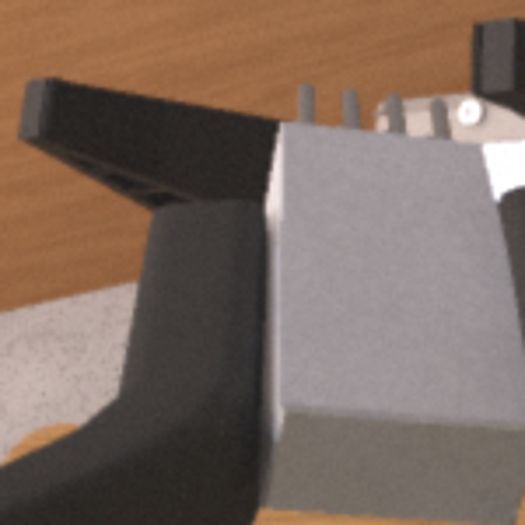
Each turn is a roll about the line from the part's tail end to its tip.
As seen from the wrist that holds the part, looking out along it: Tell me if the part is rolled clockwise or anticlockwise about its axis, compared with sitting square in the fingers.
Clockwise
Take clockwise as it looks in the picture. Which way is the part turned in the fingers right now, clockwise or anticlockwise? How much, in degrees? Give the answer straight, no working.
12 degrees clockwise
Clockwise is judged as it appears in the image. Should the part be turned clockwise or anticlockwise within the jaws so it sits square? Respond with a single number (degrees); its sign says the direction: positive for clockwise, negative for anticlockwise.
-12
